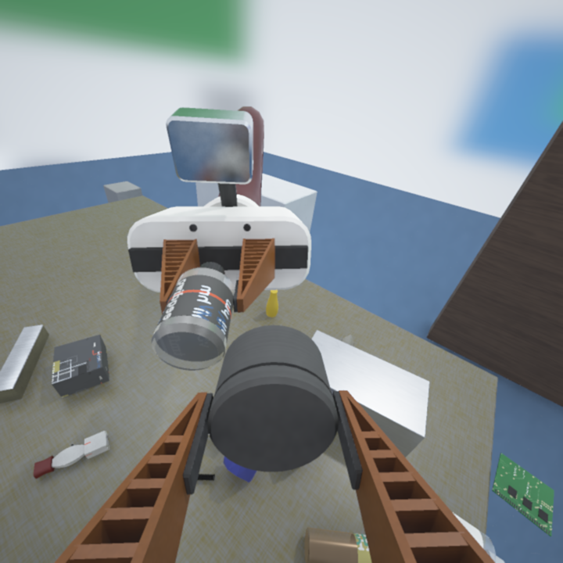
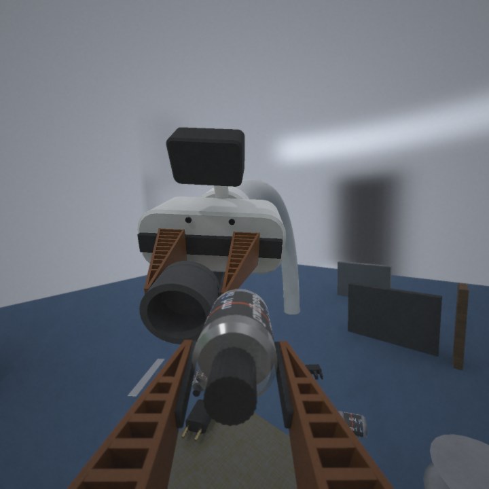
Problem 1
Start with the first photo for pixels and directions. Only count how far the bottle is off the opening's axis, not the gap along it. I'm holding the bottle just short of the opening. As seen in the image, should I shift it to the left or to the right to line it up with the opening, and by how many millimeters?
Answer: To the right, 30 mm
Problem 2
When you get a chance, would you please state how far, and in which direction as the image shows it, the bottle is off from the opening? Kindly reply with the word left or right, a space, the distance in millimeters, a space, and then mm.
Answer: left 30 mm
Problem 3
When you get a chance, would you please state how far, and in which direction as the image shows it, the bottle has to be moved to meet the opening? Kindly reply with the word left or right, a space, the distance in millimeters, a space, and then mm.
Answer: right 30 mm
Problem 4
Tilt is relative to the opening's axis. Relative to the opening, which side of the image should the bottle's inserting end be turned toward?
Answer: Left
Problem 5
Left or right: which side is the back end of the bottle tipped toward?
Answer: Left
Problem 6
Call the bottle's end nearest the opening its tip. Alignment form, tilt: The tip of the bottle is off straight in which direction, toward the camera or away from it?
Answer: The tip is off straight by 14.8° away from the camera.
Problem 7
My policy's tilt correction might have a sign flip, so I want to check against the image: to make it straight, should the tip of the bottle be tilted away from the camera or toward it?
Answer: The tip should be tilted toward the camera.
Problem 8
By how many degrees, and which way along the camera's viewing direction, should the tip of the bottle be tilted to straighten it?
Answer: 14.8° toward the camera
